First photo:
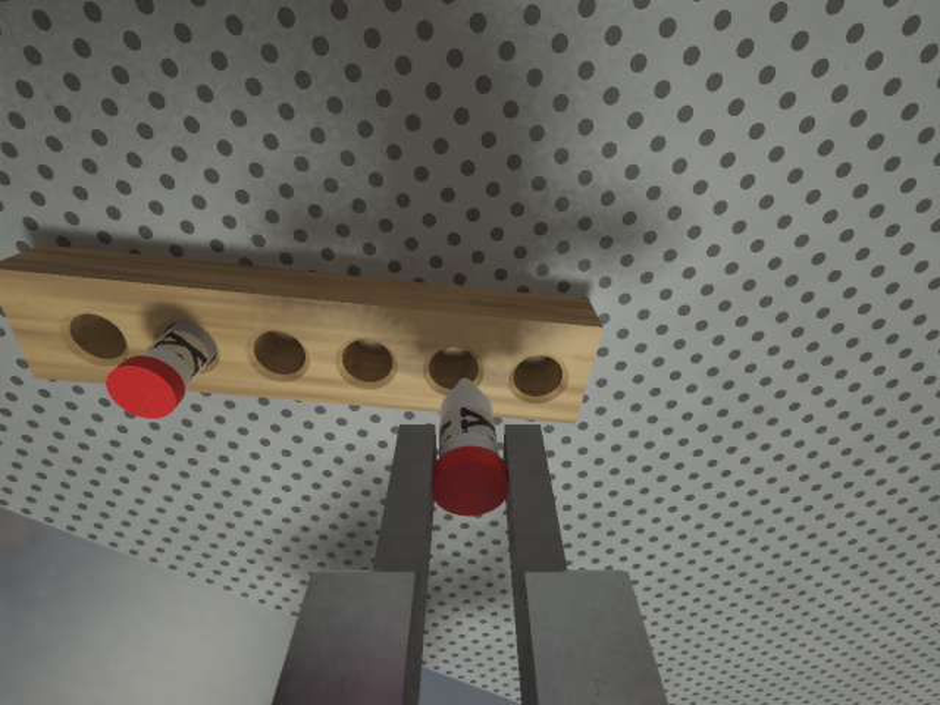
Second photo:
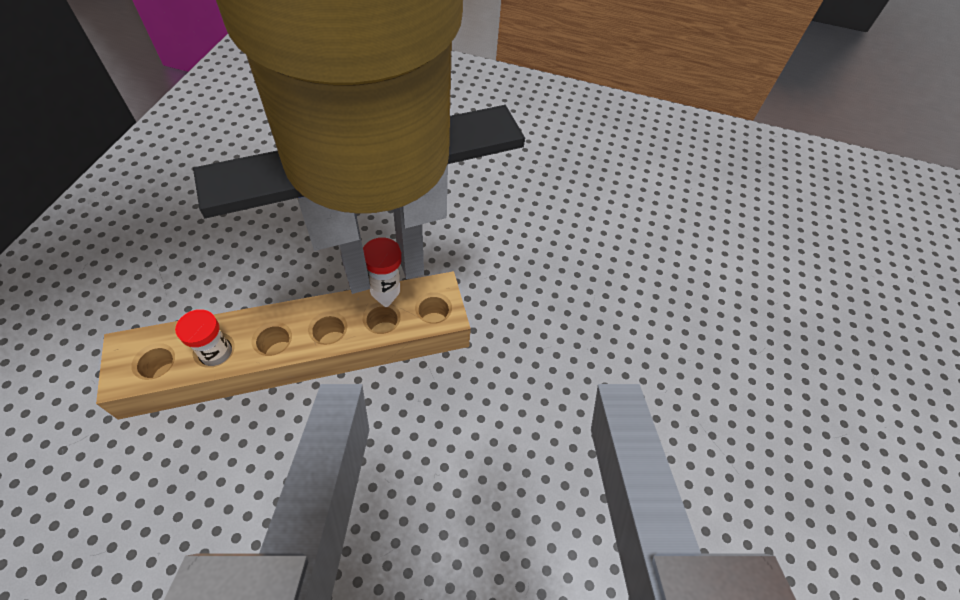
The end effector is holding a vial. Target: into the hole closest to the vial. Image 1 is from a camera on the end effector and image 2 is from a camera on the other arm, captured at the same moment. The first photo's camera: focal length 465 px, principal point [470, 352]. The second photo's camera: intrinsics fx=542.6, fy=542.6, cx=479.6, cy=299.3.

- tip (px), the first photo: [465, 383]
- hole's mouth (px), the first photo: [453, 371]
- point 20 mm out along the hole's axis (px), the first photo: [451, 407]
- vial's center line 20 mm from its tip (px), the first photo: [467, 422]
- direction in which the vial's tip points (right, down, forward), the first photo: [-0.04, -0.52, 0.85]
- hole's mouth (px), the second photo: [381, 317]
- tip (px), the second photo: [386, 303]
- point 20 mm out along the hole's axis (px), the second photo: [378, 298]
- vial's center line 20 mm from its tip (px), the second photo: [384, 283]
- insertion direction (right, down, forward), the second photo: [-0.06, 0.55, 0.84]
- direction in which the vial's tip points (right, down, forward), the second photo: [-0.09, 0.56, 0.83]
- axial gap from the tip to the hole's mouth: 9.6 mm
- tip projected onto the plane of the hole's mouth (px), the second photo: [387, 312]
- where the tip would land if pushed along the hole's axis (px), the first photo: [465, 367]
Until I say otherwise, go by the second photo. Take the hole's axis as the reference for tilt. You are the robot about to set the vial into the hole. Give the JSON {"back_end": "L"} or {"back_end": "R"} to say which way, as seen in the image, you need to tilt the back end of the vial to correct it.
{"back_end": "L"}
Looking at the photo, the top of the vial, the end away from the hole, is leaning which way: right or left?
right
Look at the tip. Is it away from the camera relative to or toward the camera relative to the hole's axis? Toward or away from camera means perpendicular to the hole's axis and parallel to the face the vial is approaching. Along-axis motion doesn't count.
away
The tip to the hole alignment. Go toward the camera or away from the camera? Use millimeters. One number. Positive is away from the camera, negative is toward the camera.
-2.4
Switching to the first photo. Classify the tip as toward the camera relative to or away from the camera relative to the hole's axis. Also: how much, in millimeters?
2.1 mm toward
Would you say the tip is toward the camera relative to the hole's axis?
yes
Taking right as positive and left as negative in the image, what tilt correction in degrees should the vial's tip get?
2°
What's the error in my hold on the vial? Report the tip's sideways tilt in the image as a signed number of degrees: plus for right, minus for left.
-2°
